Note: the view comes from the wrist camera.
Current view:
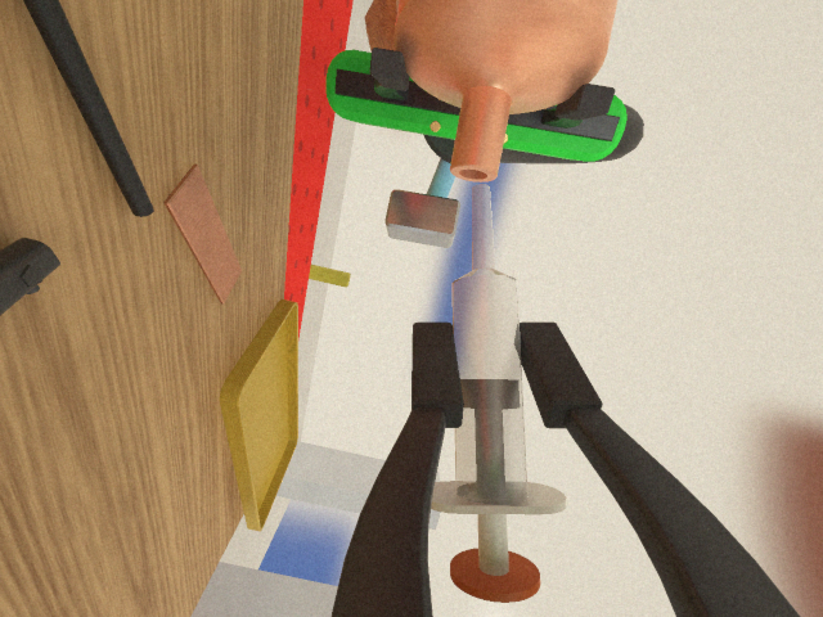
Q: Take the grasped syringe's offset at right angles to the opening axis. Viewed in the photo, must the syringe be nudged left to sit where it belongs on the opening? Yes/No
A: Yes
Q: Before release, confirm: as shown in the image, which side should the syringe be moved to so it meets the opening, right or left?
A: Left
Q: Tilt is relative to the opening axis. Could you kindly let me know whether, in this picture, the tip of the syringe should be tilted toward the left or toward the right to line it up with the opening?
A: The tip should be tilted toward the right.
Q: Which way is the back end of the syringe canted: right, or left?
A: It's canted right.
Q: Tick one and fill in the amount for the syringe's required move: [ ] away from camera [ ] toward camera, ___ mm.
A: Away from camera, 20.4 mm
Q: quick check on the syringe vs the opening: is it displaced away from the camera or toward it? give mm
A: toward the camera, 20.4 mm
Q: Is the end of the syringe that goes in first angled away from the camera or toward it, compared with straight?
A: away
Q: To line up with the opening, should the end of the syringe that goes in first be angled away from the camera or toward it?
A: toward
